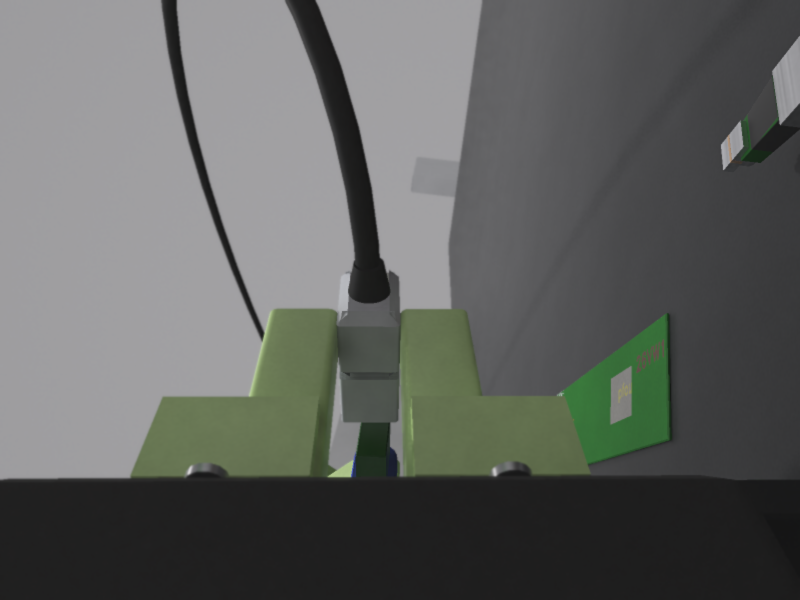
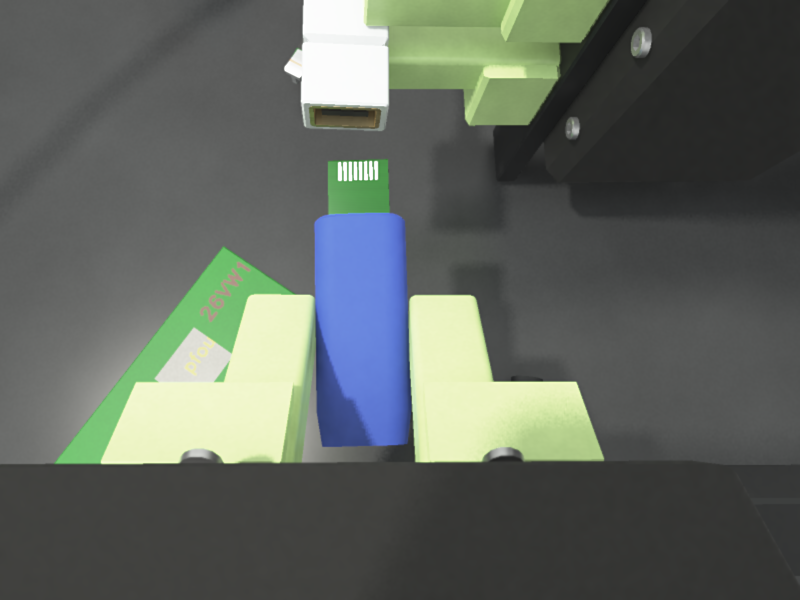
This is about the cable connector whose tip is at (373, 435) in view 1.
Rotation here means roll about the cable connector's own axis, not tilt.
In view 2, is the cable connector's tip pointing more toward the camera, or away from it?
away
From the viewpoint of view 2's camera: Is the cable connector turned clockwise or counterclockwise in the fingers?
counterclockwise
